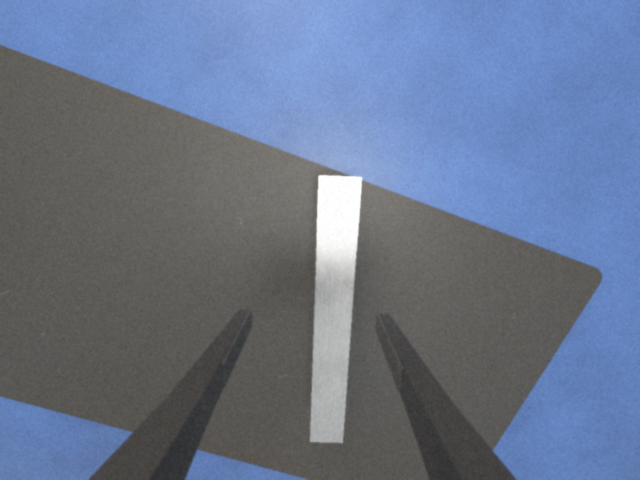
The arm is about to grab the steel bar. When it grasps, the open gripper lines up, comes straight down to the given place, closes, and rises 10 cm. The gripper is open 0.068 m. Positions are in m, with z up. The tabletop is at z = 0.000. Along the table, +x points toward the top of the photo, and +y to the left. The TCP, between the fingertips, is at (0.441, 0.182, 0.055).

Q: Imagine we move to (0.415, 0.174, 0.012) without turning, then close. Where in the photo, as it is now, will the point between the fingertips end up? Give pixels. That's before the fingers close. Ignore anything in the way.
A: (326, 320)

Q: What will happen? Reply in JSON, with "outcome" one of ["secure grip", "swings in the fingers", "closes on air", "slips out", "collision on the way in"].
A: {"outcome": "secure grip"}
